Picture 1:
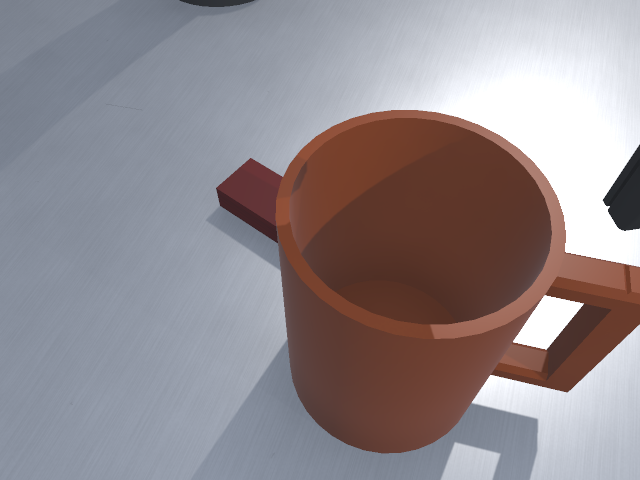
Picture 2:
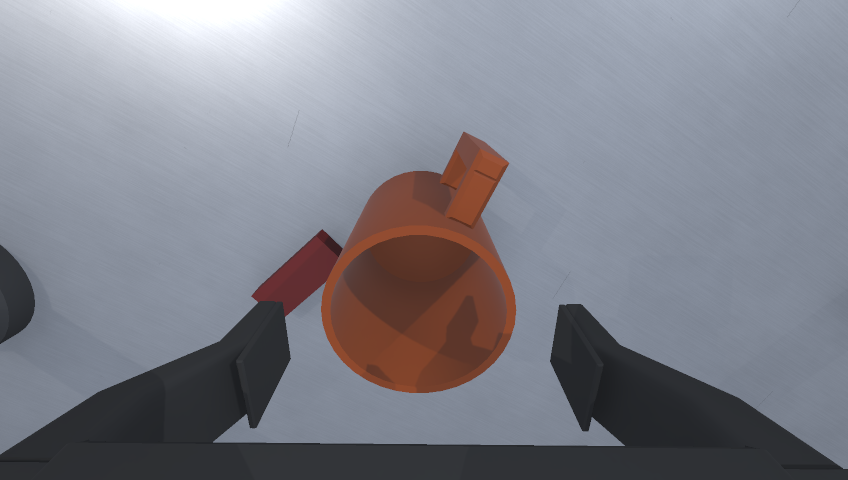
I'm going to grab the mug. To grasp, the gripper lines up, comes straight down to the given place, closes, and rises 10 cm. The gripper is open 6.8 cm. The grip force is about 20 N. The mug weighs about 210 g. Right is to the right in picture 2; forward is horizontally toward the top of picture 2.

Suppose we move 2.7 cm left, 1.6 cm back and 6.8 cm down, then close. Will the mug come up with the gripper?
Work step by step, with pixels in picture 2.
Open fingertips: (283, 271) and (439, 272)
Their height above the table: 7.0 cm
Way in: clear.
The fingers overlap it by 2.6 cm from their tips.
Width at the pads: 0.6 cm
Once gripped, the pads press on it head-on.
Weight: about 210 g
Center of mass: (425, 248), 3.7 cm horizontally from the middle of where it's gripped
The pads can hold that.
Answer: Yes

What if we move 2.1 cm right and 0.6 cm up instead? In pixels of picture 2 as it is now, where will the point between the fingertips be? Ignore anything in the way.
(509, 347)

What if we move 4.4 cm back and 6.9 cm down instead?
(422, 323)

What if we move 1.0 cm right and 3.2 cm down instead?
(452, 275)

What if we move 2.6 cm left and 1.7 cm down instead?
(334, 297)

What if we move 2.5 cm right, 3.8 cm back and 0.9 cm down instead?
(502, 417)

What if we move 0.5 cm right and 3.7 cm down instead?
(435, 269)

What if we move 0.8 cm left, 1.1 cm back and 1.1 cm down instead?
(394, 340)
